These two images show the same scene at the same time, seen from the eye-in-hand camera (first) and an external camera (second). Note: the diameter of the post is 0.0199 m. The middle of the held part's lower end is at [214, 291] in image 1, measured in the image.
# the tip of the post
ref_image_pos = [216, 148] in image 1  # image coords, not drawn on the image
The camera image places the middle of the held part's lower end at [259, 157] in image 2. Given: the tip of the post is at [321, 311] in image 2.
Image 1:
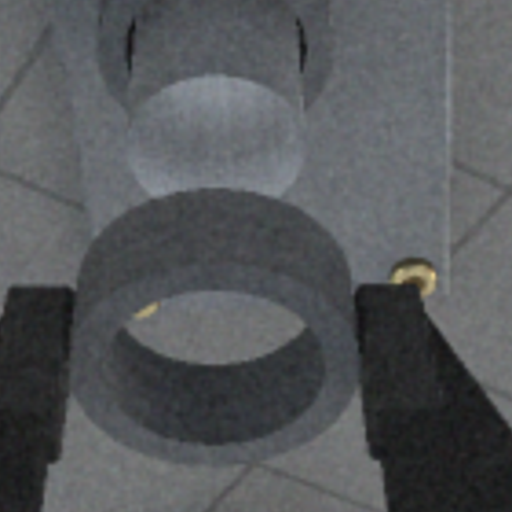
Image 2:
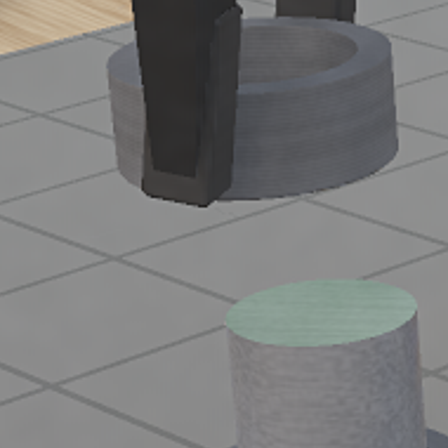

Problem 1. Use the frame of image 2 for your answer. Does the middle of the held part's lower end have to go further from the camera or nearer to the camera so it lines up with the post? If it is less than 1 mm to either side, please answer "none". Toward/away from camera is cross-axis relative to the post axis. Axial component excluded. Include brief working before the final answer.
Image 2: leading end at [259, 157], post at [321, 311]
Image 1: leading end at [214, 291], post at [216, 148]
Let g be the gap along the axis, d the offset away from image 2's camera, and s the offset to the right in image 2
s ≈ -5.0 mm
In image 2 it looks 16.3 mm out along the axis: 0.94 g + 0.35 d = 16.3
In image 1 it looks -0.2 mm across the axis (right is positive): -0.93 d - 0.37 s = -0.2
Solving: g = 16.5 mm, d = 2.2 mm
Answer: nearer
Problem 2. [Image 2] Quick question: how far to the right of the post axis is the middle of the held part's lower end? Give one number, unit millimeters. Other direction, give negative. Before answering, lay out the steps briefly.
Leading end at [259, 157], post at [321, 311]
Gap along the axis ≈ 16.7 mm
Pushed straight on, it lands at [272, 308]
Its miss has a component of 48.3 px to the left
Scale that way ≈ 9.66 px/mm
Offset = 48.3 / 9.66 = 5.0 mm
Answer: -5.0
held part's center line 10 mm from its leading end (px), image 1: [215, 363]
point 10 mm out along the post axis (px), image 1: [216, 209]
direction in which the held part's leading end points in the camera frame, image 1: [-0.03, -0.60, 0.80]
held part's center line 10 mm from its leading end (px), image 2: [250, 63]
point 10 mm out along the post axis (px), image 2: [314, 221]
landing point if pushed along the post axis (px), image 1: [214, 186]
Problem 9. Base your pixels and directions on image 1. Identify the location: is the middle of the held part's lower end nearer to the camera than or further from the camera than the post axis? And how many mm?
5.4 mm further
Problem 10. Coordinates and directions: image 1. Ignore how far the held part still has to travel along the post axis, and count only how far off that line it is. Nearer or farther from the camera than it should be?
farther
